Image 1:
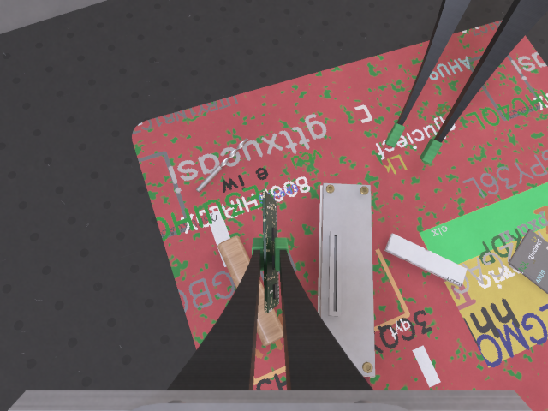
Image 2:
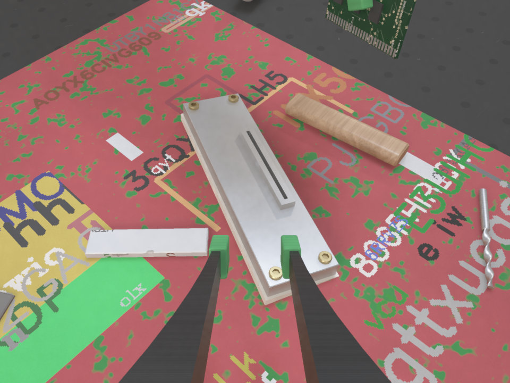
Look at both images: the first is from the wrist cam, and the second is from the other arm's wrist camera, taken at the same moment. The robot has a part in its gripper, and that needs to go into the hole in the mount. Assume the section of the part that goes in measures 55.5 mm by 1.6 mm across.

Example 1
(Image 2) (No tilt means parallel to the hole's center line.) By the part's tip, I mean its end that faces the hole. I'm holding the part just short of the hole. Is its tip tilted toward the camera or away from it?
Toward the camera.
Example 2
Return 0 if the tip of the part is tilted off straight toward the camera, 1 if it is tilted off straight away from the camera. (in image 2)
0
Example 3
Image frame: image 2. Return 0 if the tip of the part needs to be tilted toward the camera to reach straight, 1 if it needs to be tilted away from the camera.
1
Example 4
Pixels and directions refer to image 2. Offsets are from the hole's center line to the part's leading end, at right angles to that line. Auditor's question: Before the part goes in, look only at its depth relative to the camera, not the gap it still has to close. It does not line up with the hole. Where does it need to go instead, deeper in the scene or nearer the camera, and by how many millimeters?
Nearer the camera, 24.4 mm
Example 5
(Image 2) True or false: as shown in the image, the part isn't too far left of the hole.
True
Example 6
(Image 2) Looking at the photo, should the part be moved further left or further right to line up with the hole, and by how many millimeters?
Further left, 33.3 mm
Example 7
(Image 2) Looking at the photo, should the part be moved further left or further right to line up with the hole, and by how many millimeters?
Further left, 33.3 mm
